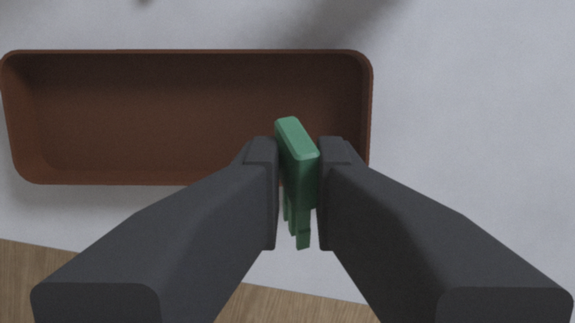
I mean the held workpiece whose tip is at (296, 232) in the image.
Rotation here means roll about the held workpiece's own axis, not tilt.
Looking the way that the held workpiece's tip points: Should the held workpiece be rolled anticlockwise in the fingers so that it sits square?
no
